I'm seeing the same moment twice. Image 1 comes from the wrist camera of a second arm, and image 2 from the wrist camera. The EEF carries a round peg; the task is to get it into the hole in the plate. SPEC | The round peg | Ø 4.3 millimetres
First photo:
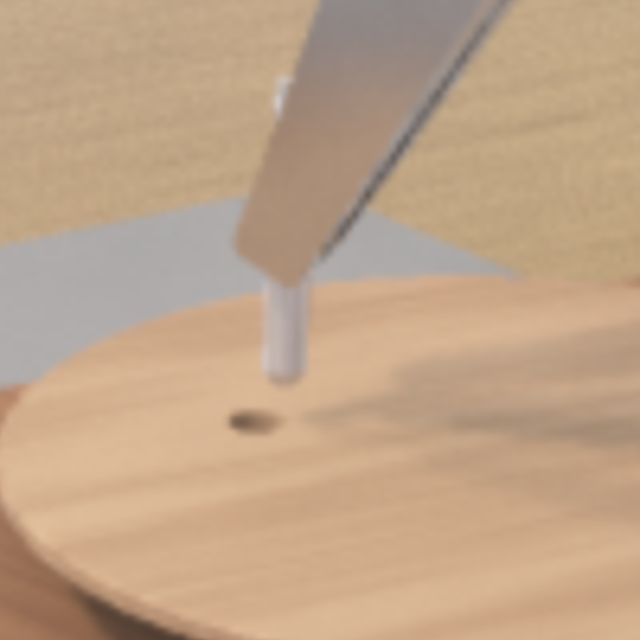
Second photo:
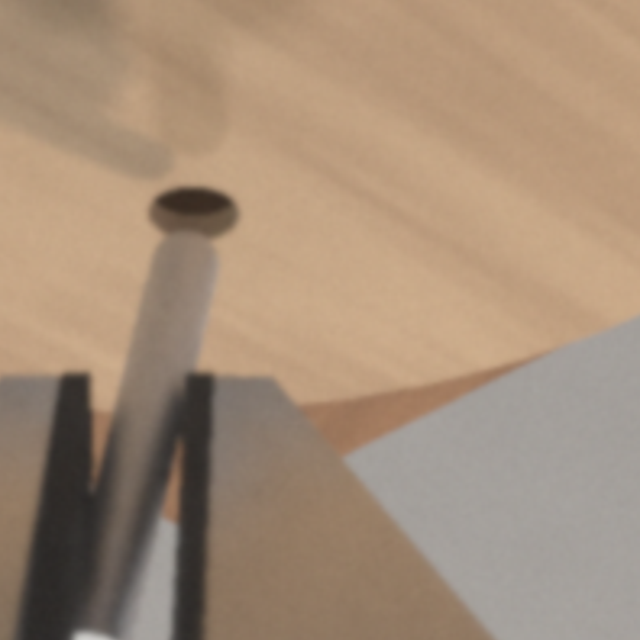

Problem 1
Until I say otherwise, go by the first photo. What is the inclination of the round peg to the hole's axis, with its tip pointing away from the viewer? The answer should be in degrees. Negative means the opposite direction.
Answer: -9.6
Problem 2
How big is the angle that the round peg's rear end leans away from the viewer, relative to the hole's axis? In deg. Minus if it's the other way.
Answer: 9.6
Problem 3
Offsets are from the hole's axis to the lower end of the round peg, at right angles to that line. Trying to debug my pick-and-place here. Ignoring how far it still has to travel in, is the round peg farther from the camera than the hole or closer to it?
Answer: Closer
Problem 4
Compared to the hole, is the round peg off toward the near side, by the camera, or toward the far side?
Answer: Toward the near side, 1.0 mm.
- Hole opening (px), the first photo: (255, 421)
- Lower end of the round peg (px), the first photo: (283, 386)
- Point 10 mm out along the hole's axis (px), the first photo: (254, 325)
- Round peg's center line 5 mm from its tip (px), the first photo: (286, 336)
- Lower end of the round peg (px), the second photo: (191, 237)
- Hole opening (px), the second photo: (193, 214)
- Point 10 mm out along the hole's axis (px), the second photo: (191, 343)
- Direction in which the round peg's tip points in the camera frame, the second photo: [0.18, -0.83, 0.53]
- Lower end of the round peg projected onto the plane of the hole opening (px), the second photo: (192, 186)
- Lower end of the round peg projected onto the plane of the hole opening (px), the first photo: (283, 424)
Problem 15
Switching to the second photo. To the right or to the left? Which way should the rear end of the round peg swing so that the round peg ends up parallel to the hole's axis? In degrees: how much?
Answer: Right, 10.2 deg
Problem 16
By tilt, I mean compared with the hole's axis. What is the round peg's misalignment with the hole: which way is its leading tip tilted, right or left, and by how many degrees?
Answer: Right, 10.2 degrees
